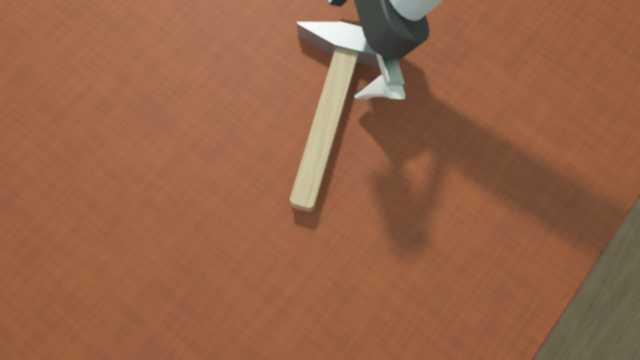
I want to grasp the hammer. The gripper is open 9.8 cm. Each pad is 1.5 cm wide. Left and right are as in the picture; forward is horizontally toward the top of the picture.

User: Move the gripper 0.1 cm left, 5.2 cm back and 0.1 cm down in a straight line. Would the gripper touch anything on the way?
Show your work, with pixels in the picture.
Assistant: Path of the gripper's tip: (347, 49) to (346, 99)
Height above the table: 1.6 cm to 1.5 cm
After 2.2 cm, a finger hits the hammer at (328, 24).
Answer: Yes
